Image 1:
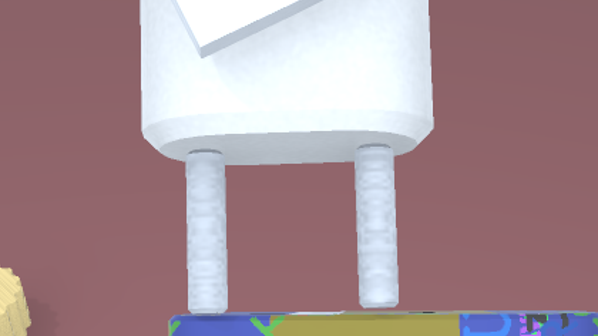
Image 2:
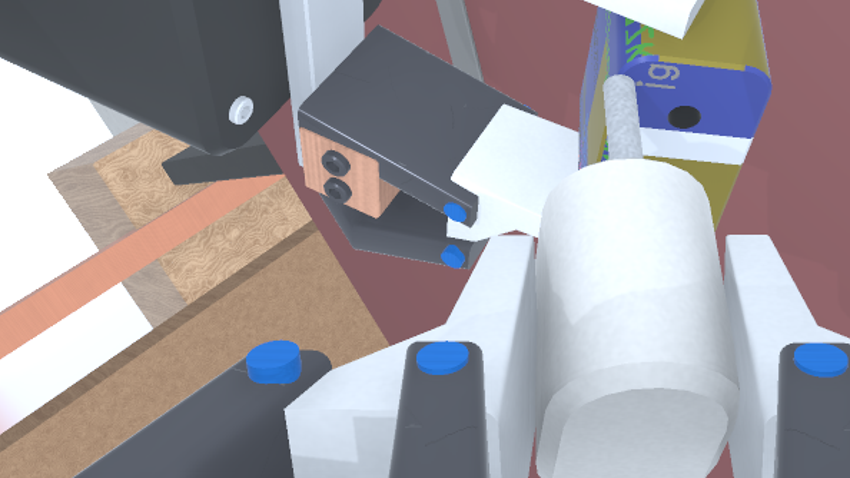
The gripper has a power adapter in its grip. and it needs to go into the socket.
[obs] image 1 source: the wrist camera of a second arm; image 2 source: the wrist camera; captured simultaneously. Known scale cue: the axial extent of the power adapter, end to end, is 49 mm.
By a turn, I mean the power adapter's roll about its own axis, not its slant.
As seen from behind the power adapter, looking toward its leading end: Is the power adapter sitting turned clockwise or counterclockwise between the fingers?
Clockwise
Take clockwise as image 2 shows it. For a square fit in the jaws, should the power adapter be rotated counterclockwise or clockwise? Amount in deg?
9° counterclockwise
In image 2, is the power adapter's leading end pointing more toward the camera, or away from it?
Away
